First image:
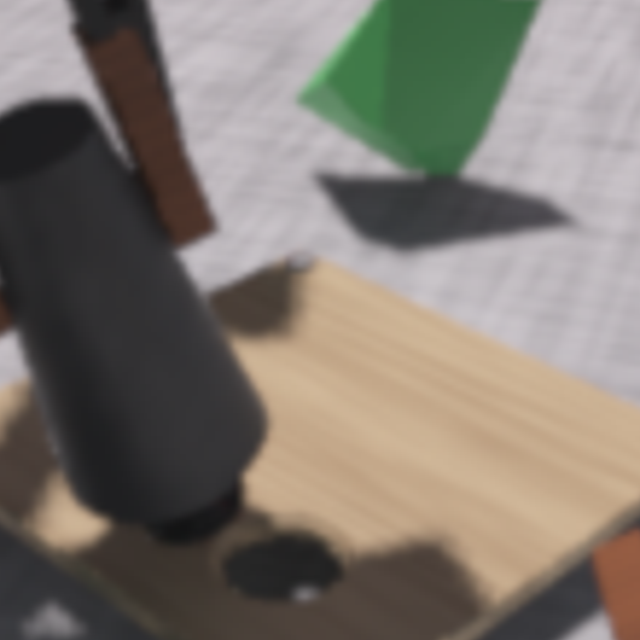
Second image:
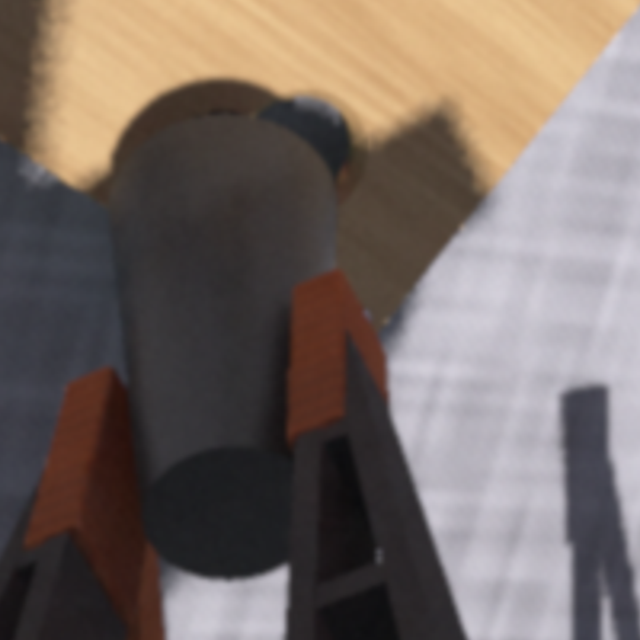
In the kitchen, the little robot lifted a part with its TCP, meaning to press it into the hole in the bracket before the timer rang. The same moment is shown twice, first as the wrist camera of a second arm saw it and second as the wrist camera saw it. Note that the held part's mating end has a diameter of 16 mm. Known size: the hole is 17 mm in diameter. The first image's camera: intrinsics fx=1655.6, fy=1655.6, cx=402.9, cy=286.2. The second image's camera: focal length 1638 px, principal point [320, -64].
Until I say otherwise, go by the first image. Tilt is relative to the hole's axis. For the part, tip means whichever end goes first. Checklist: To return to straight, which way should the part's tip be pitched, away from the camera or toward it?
The tip should be pitched 8° toward the camera.
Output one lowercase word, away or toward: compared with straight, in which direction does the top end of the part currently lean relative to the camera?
toward
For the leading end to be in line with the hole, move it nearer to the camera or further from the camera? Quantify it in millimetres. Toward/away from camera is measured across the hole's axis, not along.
Nearer, 5.4 mm
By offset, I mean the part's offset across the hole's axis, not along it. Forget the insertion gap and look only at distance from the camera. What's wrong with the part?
Too far from the camera.
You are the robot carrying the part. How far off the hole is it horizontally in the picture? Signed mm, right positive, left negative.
-11.7 mm
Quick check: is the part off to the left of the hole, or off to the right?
It's off to the left.
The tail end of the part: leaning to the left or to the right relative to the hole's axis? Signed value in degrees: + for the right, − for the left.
-15
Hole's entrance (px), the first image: [282, 554]
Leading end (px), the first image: [195, 506]
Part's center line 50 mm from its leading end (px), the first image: [67, 228]
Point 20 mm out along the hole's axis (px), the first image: [279, 435]
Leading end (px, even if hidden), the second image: [221, 158]
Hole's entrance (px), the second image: [299, 157]
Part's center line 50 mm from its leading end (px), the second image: [229, 419]
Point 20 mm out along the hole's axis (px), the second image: [347, 217]
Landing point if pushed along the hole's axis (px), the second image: [212, 144]
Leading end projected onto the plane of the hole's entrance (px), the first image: [197, 535]
